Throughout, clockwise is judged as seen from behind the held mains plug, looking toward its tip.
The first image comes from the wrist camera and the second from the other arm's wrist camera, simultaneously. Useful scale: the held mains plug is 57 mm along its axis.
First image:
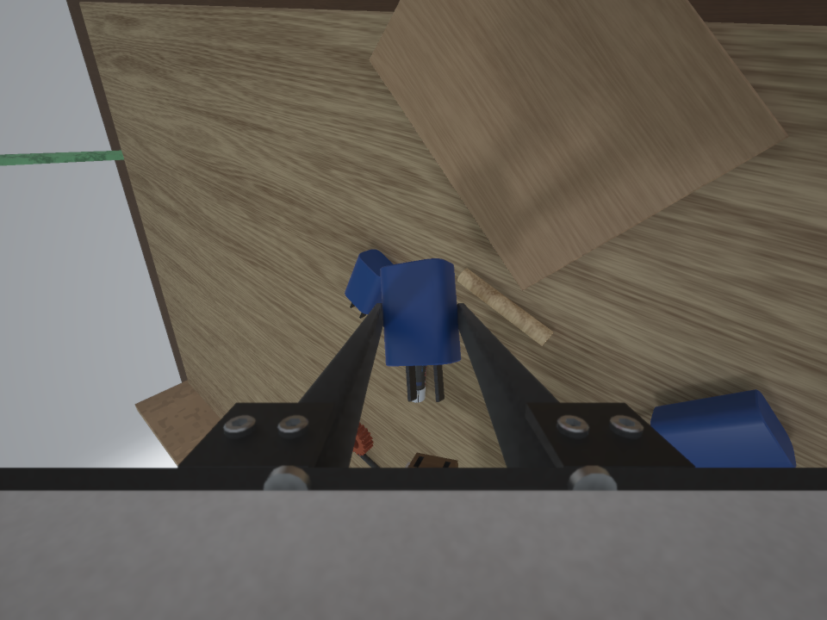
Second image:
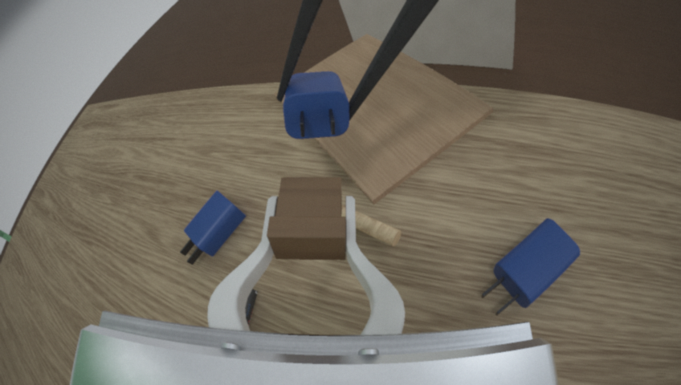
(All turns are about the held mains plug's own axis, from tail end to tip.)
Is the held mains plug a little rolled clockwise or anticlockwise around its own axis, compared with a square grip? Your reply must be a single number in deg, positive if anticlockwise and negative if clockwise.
-25
